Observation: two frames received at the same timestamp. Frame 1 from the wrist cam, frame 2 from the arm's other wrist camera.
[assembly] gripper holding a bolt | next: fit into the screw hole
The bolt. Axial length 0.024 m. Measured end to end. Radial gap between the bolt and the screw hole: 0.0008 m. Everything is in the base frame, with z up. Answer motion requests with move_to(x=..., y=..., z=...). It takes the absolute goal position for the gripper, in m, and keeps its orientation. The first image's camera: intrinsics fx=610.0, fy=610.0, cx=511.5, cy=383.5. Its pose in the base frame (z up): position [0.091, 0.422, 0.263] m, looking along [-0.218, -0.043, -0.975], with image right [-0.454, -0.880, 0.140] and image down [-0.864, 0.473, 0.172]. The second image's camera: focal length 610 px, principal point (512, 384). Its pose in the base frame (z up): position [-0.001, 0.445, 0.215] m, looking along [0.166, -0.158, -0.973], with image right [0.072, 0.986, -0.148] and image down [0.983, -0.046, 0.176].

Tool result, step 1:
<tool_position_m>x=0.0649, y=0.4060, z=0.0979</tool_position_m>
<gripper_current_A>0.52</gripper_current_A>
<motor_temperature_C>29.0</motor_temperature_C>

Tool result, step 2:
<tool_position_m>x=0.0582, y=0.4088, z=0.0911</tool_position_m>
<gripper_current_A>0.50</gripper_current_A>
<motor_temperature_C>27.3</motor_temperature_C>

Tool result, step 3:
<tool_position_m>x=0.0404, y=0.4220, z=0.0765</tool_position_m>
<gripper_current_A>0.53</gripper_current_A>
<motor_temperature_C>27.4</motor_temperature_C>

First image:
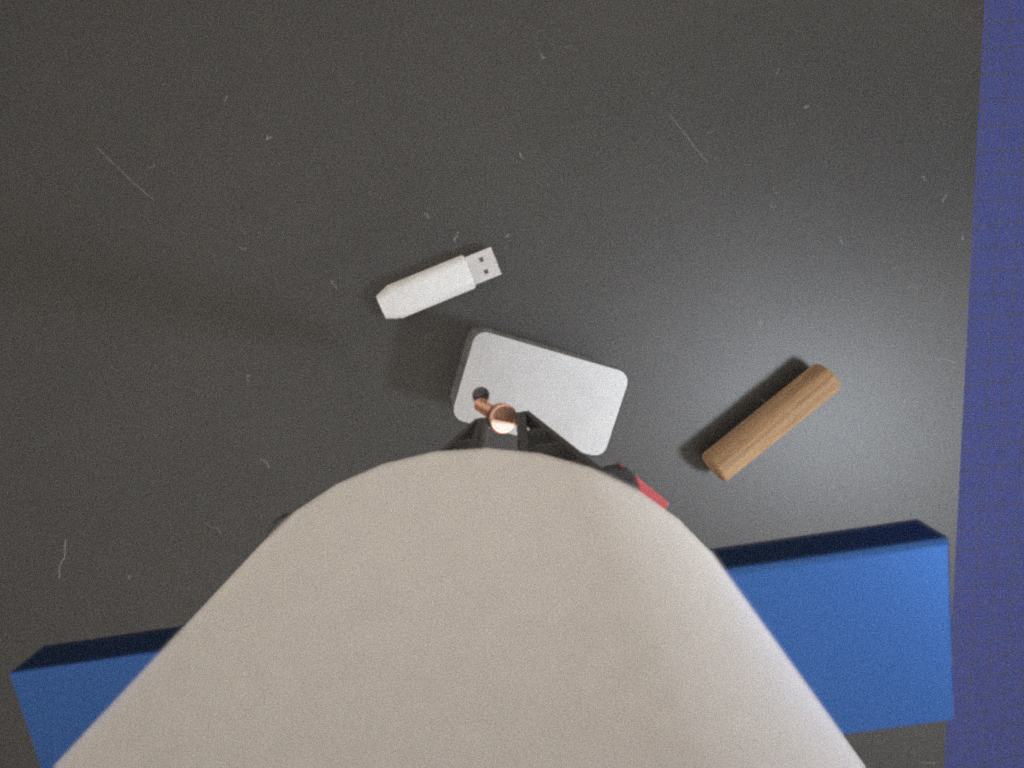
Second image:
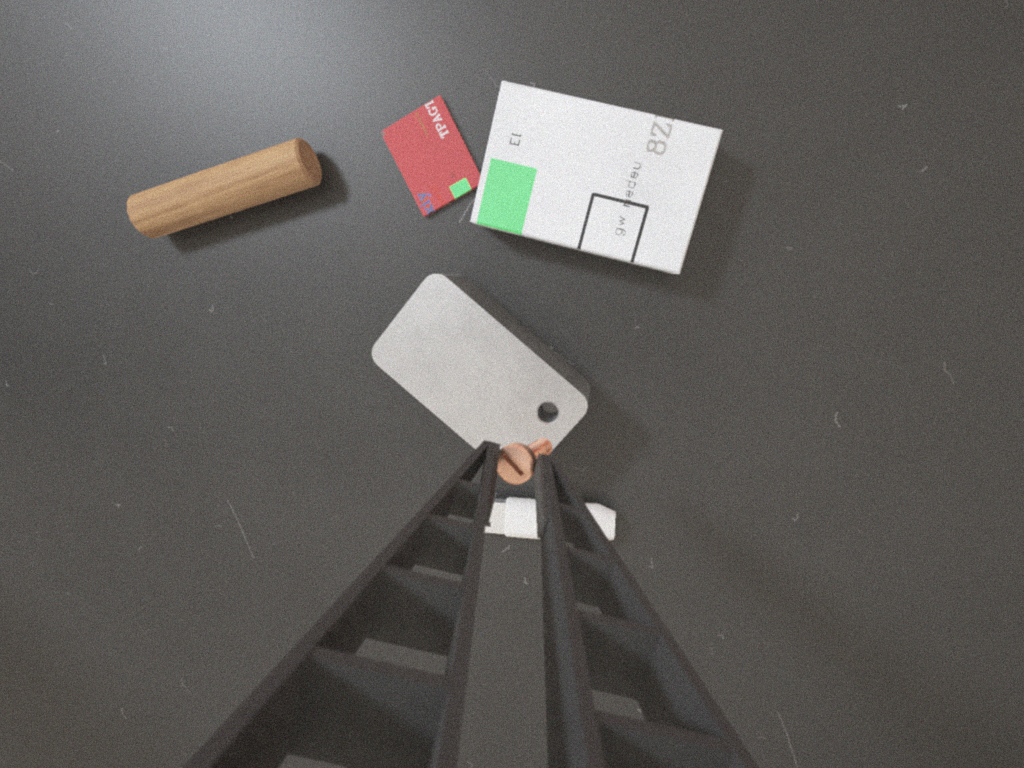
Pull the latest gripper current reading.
0.53 A
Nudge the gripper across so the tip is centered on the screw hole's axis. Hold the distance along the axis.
move_to(x=0.0372, y=0.4207, z=0.0765)
